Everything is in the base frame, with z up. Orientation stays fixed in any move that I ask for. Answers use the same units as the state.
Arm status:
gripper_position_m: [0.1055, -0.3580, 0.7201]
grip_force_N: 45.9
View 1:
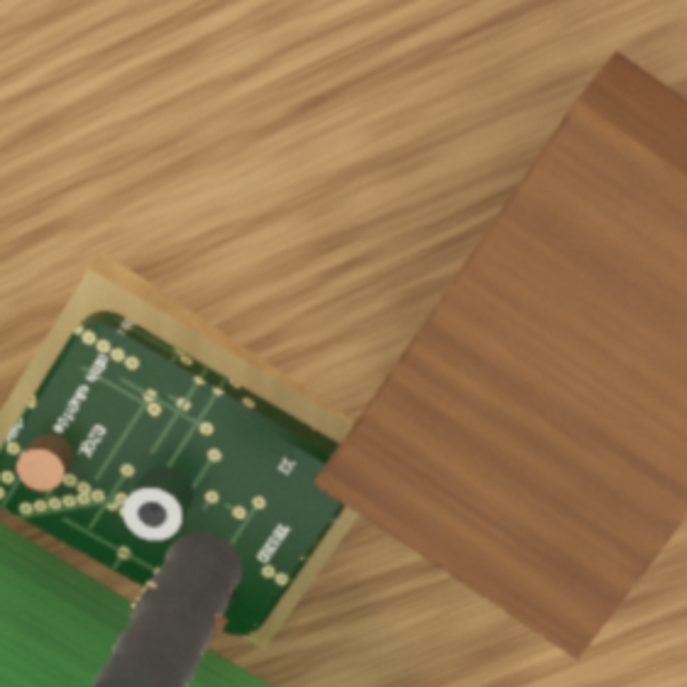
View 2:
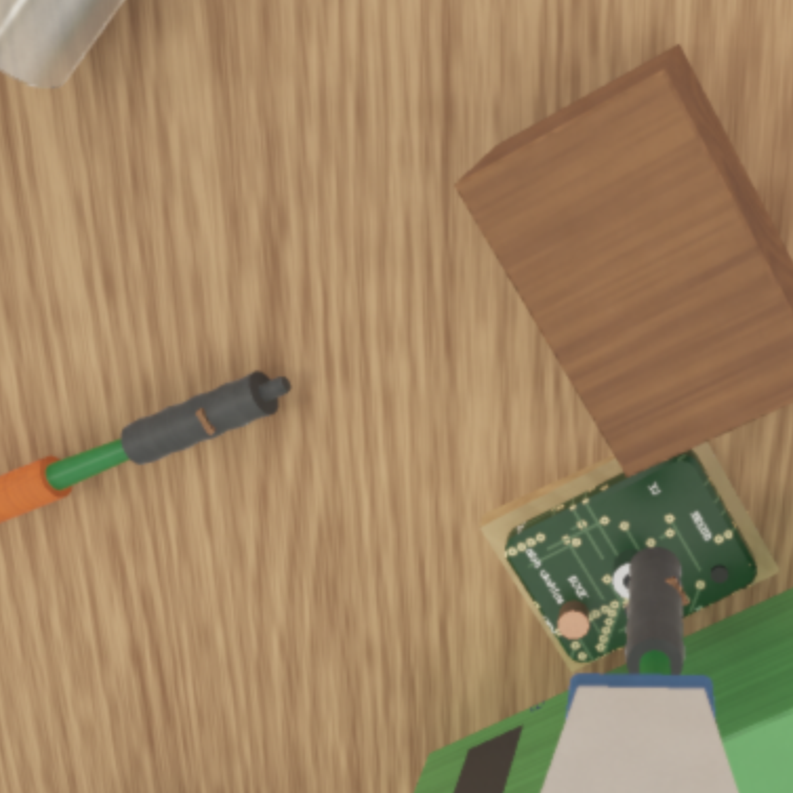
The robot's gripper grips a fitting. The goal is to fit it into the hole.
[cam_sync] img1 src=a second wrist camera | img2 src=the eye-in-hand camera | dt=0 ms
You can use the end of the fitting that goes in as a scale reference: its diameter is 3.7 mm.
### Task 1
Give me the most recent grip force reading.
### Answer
45.9 N
